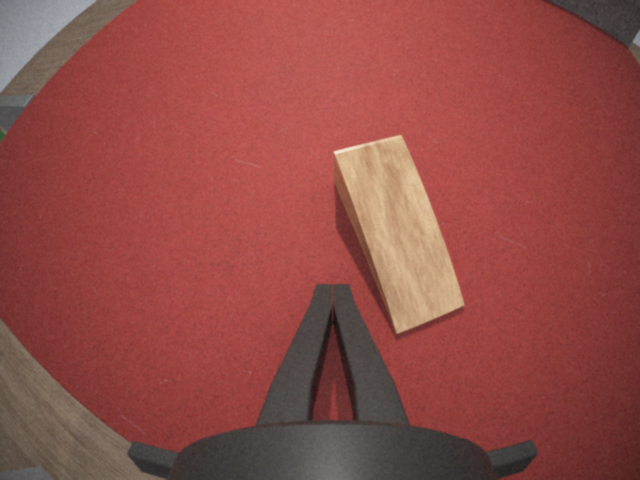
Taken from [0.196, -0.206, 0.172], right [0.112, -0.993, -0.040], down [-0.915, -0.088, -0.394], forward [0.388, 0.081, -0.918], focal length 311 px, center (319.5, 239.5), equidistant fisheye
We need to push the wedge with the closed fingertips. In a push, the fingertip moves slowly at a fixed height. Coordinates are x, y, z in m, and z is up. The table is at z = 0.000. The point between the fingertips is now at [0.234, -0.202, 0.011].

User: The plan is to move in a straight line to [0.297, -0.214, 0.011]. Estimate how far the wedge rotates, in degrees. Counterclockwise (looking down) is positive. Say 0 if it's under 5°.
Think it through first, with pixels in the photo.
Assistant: The push goes from [332, 294] to [361, 193].
In the photo, it goes mostly up.
The center of mass is at [390, 211].
The push's line passes left of the center of mass.
Pushing up, left of the center of mass, turns it clockwise.
Answer: -15

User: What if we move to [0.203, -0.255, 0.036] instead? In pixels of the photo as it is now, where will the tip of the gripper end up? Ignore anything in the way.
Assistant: [442, 356]

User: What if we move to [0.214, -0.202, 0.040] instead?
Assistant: [327, 324]

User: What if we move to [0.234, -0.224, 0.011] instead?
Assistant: [372, 297]

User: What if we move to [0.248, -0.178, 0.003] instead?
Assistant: [293, 268]
